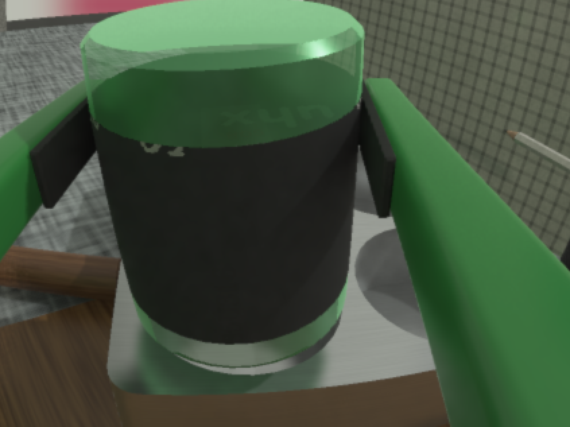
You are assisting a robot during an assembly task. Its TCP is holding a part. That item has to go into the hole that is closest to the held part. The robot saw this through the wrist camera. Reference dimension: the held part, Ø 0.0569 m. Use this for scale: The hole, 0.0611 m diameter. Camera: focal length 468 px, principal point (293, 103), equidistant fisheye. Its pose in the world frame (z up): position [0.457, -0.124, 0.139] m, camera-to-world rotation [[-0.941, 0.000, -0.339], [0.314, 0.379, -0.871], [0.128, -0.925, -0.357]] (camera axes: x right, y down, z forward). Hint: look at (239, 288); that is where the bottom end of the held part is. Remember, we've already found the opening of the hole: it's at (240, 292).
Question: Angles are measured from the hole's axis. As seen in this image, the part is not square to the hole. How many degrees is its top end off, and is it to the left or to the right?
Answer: 7 degrees, to the left
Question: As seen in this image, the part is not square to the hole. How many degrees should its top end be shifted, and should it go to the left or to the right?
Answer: 7 degrees, to the right
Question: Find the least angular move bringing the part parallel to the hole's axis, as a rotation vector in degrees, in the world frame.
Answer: [-2, -7, 0]
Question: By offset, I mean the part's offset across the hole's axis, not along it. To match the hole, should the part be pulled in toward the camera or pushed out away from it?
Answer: Pushed out
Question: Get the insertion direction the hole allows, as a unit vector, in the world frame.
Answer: [0.00, 0.00, -1.00]
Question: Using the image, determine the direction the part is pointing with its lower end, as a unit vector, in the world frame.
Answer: [-0.13, 0.03, -0.99]
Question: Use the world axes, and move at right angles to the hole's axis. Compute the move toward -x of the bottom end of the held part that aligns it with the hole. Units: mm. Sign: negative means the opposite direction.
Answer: 2.8
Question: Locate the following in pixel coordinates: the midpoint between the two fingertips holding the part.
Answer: (231, 99)
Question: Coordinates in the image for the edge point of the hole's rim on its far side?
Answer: (245, 232)
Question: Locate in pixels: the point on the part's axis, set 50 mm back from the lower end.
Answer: (226, 119)
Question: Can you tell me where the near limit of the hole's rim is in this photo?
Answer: (233, 374)
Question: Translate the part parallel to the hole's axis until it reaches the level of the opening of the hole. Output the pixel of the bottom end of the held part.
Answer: (237, 313)
